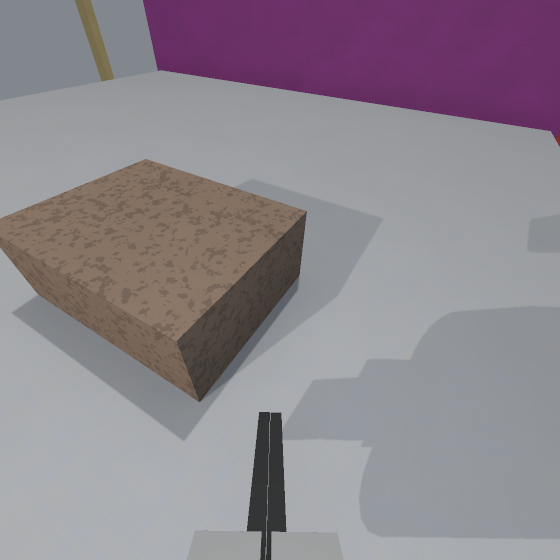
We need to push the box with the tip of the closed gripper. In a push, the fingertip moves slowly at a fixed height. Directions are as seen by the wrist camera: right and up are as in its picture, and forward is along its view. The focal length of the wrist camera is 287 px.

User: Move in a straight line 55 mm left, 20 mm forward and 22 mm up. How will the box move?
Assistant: It slides, and turns clockwise by about 15° (seen from above).

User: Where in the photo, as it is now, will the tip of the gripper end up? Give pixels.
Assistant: (157, 364)

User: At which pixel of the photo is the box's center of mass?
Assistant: (166, 254)
